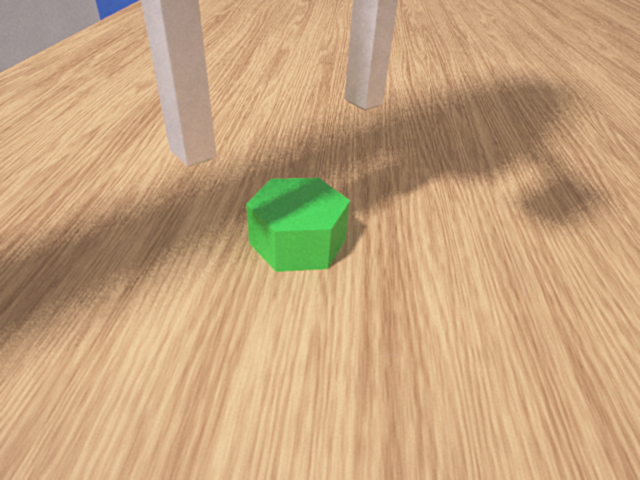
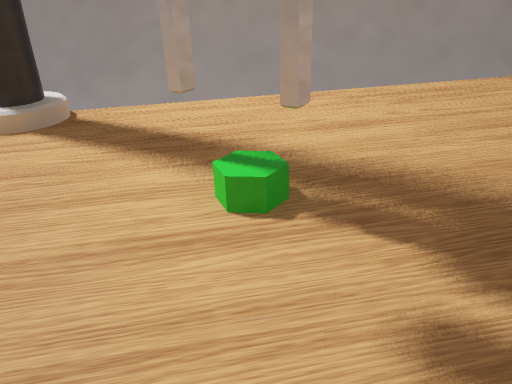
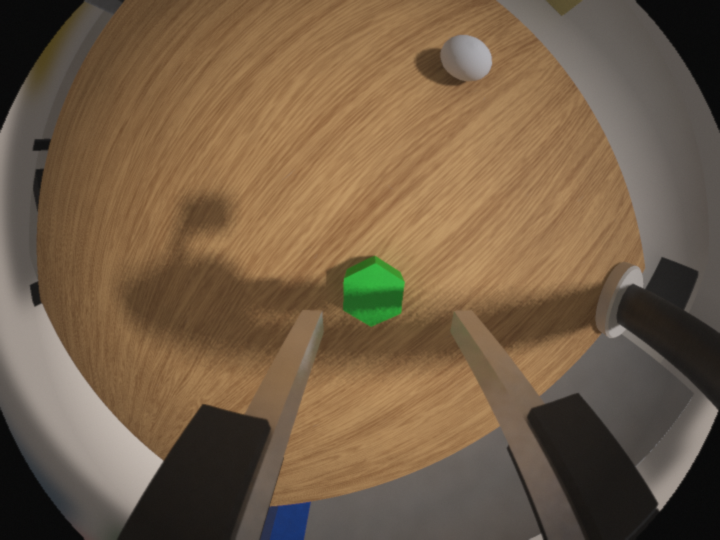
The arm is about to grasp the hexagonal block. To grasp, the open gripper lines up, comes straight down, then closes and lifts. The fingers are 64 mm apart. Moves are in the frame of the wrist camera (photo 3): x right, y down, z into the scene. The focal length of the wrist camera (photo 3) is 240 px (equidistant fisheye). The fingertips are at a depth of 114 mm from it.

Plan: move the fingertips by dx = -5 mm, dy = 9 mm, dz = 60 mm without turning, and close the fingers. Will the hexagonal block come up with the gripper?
No.
